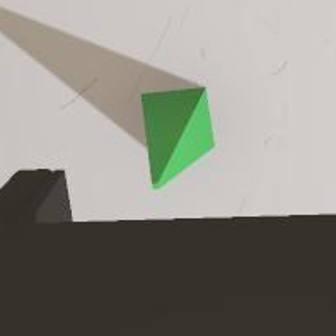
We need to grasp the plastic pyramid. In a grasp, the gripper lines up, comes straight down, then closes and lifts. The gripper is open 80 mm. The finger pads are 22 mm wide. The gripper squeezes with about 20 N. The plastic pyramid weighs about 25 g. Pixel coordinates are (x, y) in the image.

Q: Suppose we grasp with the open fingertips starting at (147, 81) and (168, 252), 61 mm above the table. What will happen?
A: It's held firmly, and lifts cleanly.
